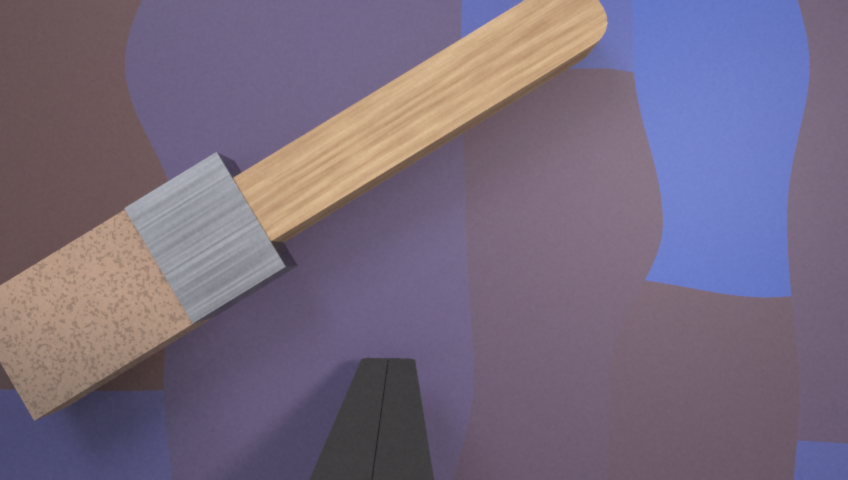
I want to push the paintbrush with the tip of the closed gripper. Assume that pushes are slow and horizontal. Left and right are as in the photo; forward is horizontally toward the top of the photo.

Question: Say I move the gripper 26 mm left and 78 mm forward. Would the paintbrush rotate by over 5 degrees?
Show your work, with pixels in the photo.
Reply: The push goes from (389, 370) to (285, 57).
In the photo, it goes mostly up.
The center of mass is at (269, 205).
The push's line passes right of the center of mass.
Pushing up, right of the center of mass, turns it counterclockwise.
Answer: Yes

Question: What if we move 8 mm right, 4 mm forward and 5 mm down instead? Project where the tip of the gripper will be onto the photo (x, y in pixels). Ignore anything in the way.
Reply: (421, 351)

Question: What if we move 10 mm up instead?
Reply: (385, 378)
